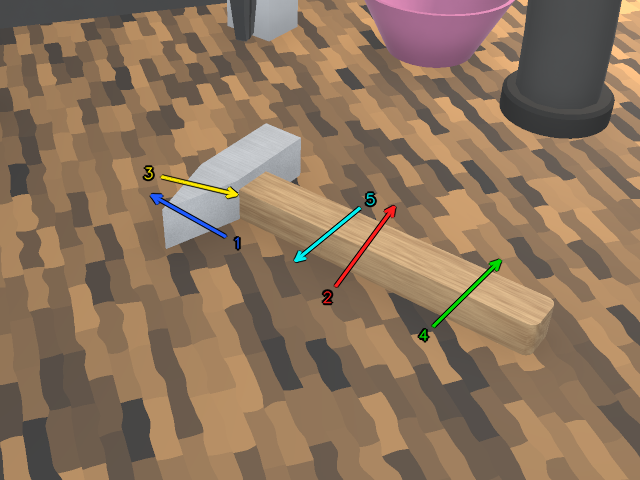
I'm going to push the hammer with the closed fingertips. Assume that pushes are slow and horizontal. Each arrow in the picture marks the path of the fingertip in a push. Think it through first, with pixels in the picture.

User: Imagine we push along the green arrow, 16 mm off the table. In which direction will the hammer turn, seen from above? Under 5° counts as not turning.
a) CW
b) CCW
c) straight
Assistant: Center of mass: [253, 186]
Path: [433, 325] to [499, 261]
Looking along the push, its line passes 170 mm right of the center of mass.
Pushing on the right turns it counterclockwise.
Answer: b
